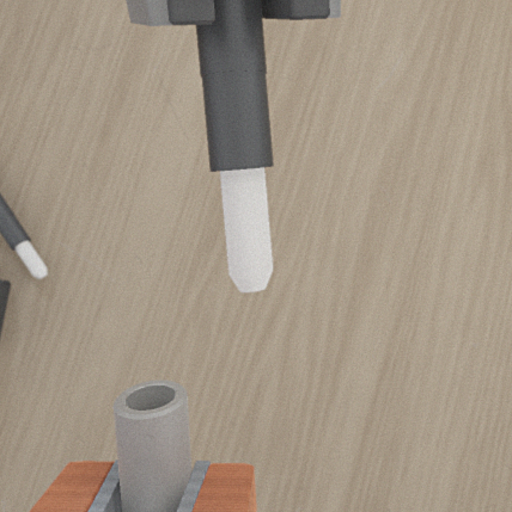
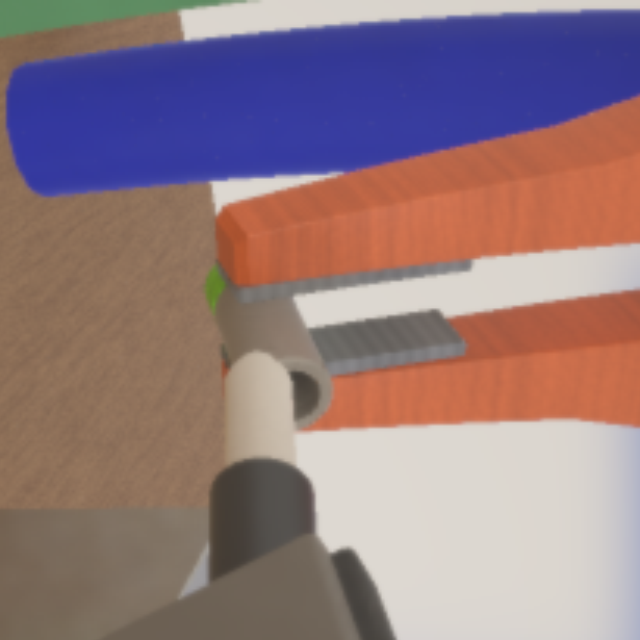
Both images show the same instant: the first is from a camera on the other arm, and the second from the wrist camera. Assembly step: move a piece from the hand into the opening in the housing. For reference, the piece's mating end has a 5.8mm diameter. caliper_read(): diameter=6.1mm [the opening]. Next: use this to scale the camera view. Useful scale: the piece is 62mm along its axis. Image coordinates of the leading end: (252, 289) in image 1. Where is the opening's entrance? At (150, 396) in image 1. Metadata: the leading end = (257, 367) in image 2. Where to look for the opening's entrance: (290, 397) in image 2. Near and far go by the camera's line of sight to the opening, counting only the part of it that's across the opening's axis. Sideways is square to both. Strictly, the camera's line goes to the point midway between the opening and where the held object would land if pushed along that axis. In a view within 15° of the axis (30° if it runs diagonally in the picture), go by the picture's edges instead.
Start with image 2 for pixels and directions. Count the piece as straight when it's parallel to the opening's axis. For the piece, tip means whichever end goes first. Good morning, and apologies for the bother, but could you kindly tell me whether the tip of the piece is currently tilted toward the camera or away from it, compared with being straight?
Toward

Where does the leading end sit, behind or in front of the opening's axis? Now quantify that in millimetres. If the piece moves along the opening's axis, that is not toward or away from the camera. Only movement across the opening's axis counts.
in front, 14 mm

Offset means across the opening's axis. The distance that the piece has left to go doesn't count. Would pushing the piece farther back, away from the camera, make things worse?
No

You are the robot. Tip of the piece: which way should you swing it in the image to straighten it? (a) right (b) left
b
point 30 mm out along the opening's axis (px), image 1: (134, 172)
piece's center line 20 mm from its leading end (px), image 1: (239, 142)
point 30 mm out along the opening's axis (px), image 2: (368, 598)
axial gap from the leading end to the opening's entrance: 13 mm
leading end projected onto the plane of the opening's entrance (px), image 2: (228, 296)
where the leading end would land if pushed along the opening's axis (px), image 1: (255, 373)

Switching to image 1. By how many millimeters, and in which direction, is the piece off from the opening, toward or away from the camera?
2 mm away from the camera

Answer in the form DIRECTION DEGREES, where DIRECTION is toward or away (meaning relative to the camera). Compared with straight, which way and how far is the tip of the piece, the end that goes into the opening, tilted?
toward 11.8
